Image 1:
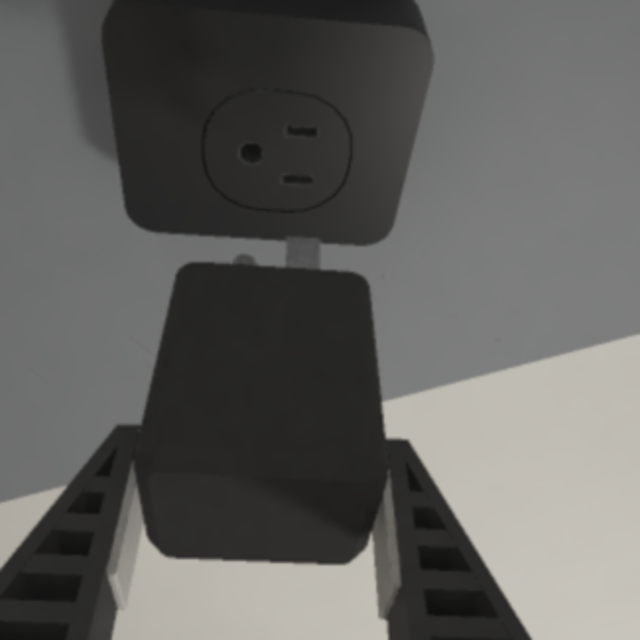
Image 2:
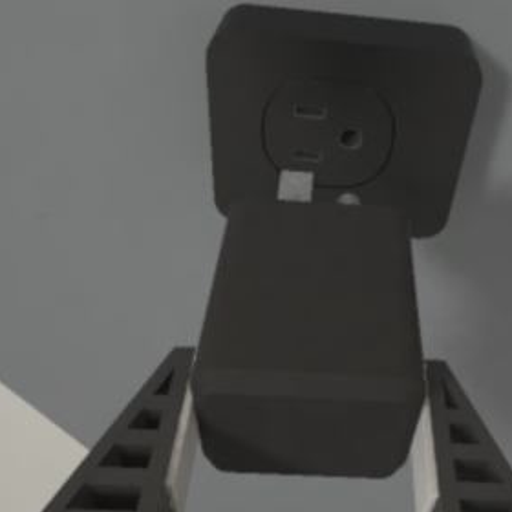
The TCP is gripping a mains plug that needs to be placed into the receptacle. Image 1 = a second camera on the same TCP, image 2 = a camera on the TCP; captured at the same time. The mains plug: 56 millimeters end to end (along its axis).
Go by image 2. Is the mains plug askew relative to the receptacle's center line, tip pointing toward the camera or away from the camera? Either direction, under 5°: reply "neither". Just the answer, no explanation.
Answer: neither
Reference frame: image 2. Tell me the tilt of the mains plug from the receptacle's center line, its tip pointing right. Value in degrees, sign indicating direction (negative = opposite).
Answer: -1
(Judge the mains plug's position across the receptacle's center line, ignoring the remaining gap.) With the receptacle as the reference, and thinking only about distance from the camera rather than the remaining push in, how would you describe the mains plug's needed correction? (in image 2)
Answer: Further from the camera
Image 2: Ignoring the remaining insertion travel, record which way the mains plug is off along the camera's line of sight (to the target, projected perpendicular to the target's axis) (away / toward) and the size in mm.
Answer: Toward, 3 mm
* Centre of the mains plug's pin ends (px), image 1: (274, 264)
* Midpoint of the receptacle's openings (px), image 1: (277, 155)
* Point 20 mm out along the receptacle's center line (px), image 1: (275, 210)
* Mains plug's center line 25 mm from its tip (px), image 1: (269, 356)
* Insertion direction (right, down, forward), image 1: [-0.01, -0.74, 0.67]
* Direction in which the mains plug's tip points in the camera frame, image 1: [0.01, -0.70, 0.72]
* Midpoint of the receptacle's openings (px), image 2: (327, 136)
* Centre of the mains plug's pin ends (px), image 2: (320, 199)
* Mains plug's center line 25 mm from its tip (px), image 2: (315, 285)
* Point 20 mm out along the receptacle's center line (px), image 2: (323, 179)
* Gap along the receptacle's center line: 3.3 cm
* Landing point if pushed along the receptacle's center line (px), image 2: (328, 125)
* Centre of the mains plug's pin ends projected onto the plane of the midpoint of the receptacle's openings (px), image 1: (277, 168)
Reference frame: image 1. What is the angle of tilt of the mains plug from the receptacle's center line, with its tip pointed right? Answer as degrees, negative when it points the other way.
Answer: 1
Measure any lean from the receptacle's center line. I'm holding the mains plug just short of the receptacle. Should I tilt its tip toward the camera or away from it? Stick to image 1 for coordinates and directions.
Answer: Toward the camera.
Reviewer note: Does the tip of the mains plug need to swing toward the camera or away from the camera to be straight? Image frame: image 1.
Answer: The tip needs to swing 4° toward the camera.
